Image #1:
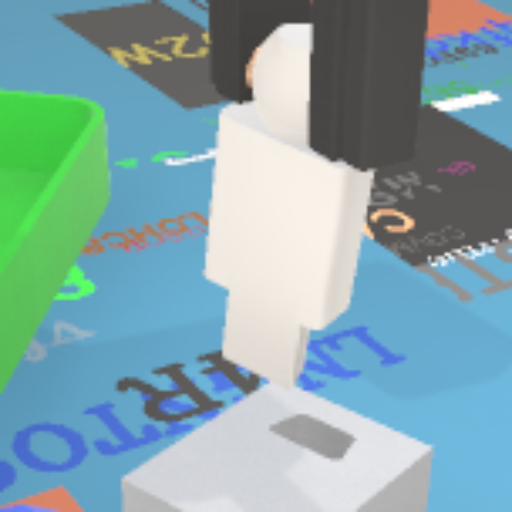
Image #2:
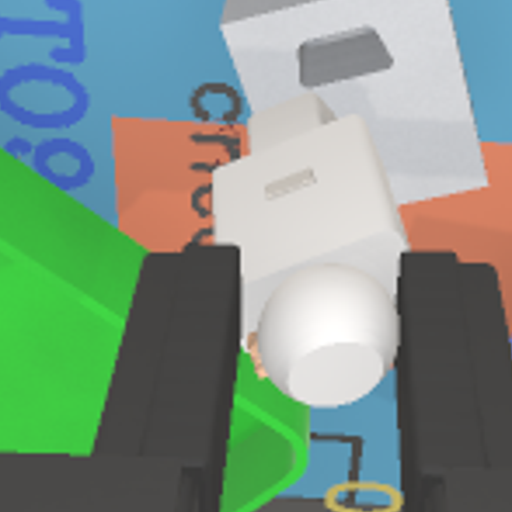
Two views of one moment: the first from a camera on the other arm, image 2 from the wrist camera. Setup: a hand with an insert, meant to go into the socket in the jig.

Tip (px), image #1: (265, 364)
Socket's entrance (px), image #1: (315, 435)
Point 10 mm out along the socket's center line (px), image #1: (317, 382)
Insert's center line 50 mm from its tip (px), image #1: (309, 62)
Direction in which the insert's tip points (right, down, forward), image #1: [-0.16, 0.71, 0.68]
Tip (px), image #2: (288, 121)
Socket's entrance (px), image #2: (341, 56)
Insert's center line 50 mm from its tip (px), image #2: (331, 352)
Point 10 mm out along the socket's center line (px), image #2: (341, 88)
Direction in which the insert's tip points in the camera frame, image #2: [-0.11, -0.55, 0.83]
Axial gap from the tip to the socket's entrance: 11.2 mm
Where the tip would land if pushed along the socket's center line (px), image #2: (292, 83)
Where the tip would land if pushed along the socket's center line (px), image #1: (265, 422)
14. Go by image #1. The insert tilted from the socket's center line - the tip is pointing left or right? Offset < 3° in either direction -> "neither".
Left
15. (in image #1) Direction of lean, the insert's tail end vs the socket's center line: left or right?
Right
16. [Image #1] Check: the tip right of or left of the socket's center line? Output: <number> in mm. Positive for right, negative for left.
-8.2
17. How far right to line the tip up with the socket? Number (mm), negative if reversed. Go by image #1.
8.2
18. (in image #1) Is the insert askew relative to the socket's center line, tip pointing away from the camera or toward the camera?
Away
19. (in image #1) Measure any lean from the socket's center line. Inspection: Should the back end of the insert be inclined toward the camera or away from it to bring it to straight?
The back end should be inclined 5° away from the camera.
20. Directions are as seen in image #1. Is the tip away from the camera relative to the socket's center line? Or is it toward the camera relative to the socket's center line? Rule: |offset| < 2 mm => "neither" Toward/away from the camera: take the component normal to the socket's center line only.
Away
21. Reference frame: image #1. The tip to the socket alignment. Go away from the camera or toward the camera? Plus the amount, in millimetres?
Toward, 3.1 mm
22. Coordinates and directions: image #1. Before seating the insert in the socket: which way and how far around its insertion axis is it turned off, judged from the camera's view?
counterclockwise 6°
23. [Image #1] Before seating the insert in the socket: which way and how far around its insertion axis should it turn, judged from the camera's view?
clockwise 6°
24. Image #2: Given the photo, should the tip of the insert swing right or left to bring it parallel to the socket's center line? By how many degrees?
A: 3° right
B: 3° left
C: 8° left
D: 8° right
D
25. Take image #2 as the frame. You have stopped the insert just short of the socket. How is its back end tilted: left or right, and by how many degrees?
Right, 8°
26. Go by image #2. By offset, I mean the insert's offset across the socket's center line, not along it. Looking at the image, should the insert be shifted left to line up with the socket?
No
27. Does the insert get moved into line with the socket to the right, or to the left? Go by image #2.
right
